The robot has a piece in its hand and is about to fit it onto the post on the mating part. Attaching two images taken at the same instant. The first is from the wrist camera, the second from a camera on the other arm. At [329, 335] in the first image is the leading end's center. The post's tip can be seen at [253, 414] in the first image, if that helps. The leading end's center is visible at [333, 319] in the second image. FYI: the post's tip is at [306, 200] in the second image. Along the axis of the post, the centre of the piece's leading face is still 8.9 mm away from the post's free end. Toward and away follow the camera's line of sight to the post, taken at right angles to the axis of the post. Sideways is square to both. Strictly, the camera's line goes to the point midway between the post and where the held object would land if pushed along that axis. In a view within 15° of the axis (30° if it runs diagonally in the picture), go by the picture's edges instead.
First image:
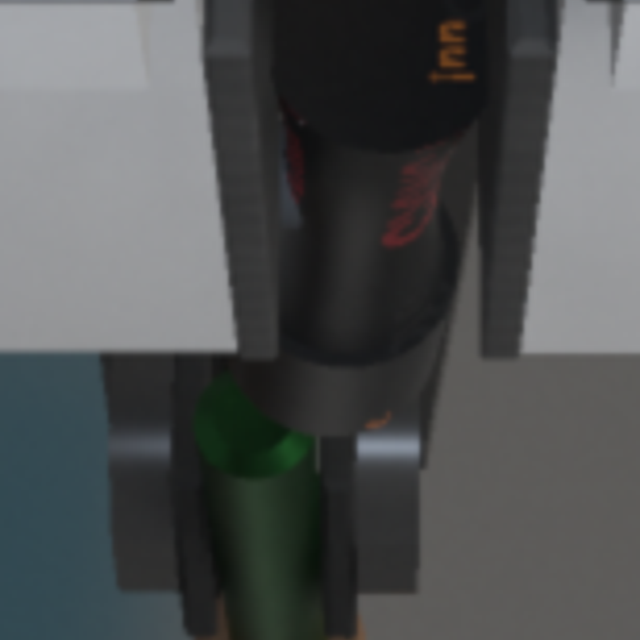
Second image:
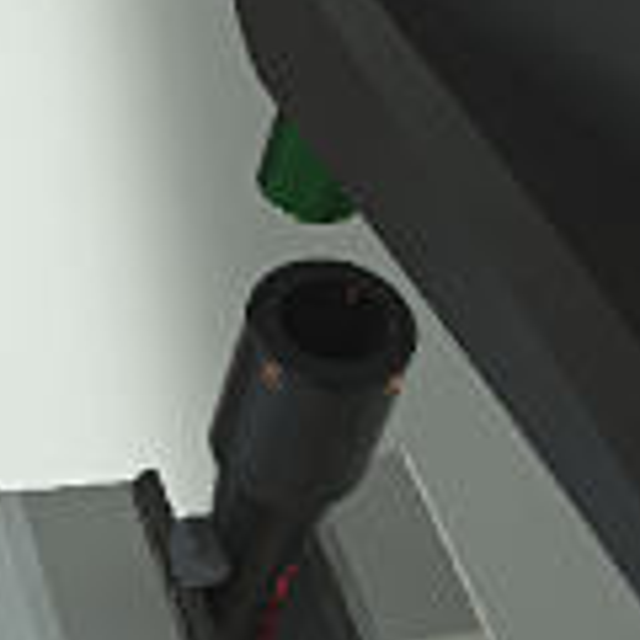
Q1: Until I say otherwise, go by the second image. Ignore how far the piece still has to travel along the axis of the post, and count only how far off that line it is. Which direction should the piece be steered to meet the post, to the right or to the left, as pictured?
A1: It should be steered to the left.

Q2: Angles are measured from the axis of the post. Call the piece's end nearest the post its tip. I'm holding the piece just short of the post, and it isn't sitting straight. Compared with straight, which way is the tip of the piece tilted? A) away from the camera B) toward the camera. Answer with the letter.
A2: B

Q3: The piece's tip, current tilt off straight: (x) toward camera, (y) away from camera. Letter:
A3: x

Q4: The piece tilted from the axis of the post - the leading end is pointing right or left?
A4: left

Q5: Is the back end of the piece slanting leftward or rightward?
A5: It slants rightward.
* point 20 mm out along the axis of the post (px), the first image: [238, 271]
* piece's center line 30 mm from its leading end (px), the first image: [372, 107]
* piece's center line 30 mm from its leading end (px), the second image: [228, 605]
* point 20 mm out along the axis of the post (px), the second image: [219, 438]
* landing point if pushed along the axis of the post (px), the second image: [375, 207]
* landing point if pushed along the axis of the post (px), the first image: [331, 395]
